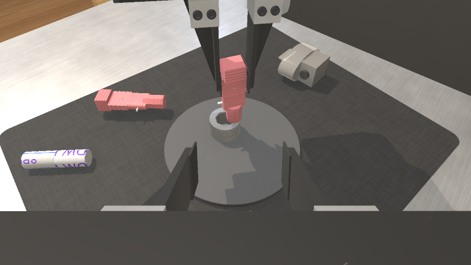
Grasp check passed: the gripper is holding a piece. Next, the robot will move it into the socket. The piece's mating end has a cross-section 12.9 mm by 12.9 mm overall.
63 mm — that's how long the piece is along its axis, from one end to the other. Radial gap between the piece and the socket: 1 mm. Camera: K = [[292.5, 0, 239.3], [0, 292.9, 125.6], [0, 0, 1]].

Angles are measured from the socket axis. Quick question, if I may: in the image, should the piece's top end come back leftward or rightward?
It should come back 1.6° rightward.
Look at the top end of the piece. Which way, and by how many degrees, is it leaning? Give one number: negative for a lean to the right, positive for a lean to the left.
+1.6°
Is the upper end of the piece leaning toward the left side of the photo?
Yes
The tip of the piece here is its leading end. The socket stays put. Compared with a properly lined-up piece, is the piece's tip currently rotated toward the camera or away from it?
The tip is rotated 5.0° away from the camera.
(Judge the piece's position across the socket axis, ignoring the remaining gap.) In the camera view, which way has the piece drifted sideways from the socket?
To the right
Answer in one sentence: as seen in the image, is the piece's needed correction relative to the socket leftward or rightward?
Its needed correction is leftward.
